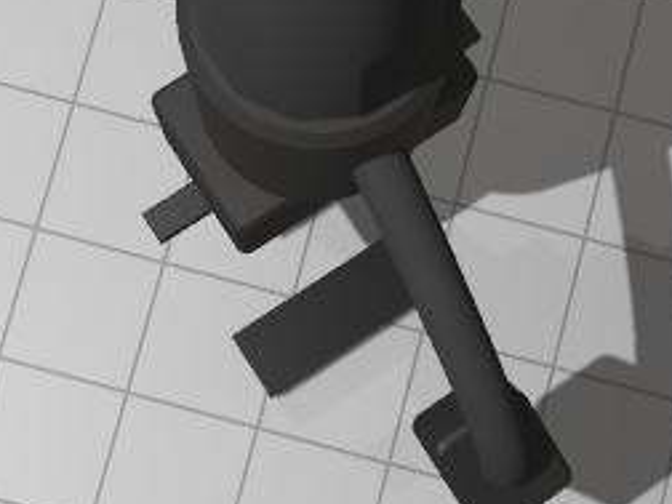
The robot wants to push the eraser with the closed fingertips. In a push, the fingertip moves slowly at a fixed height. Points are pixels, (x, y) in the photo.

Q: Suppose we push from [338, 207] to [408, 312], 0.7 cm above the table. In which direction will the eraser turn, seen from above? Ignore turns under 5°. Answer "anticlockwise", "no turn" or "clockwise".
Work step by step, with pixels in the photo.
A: In the photo, it goes mostly down.
The center of mass is at [326, 318].
The push's line passes right of the center of mass.
Pushing down, right of the center of mass, turns it clockwise.
Answer: clockwise
